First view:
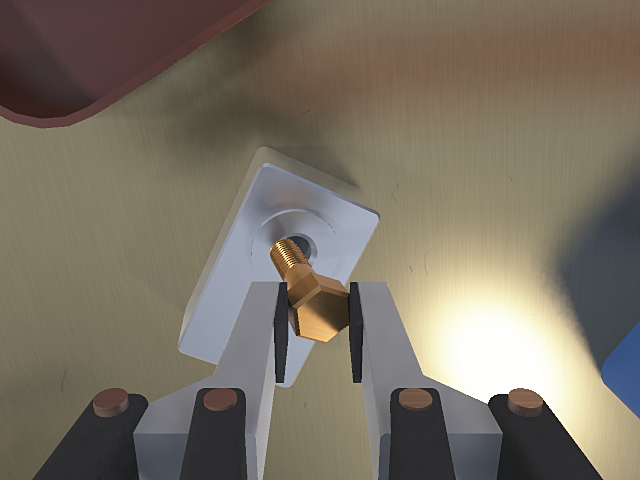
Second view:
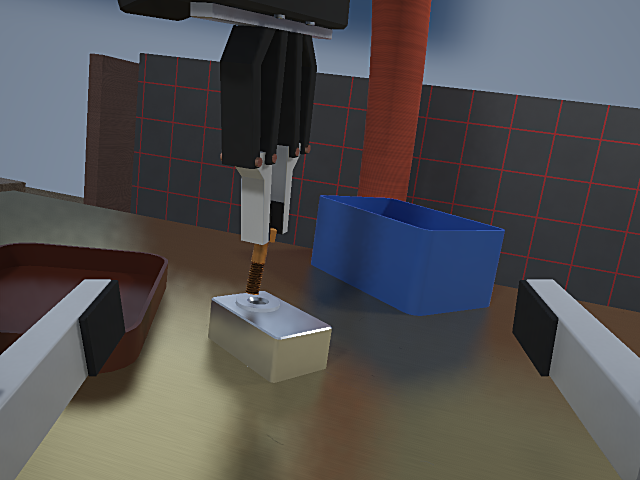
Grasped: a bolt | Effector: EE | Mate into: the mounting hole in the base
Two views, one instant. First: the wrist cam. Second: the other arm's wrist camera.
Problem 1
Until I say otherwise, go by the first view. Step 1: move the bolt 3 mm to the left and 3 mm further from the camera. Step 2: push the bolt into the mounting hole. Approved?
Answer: No. That move goes the wrong way. Swing the bolt's back end 9° to the left, pivoting on its tip. Shift the bolt 3 mm to the right and 3 mm further from the camera. Then slide it straight in.
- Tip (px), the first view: (283, 251)
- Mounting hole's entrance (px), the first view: (295, 253)
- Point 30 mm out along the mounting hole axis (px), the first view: (305, 301)
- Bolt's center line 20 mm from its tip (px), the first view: (302, 282)
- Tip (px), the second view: (251, 293)
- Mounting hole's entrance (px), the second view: (258, 300)
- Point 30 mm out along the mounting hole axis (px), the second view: (264, 249)
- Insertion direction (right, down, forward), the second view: [-0.13, 0.97, 0.21]
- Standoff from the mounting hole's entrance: 5 mm
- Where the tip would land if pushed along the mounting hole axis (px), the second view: (251, 301)
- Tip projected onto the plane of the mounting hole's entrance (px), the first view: (282, 245)
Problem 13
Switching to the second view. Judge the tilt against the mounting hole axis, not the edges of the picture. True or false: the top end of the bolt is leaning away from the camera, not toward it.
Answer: True
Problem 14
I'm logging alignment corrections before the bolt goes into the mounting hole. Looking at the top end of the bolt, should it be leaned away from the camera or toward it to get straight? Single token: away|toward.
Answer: toward
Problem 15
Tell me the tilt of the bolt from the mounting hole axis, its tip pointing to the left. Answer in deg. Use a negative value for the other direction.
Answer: 5
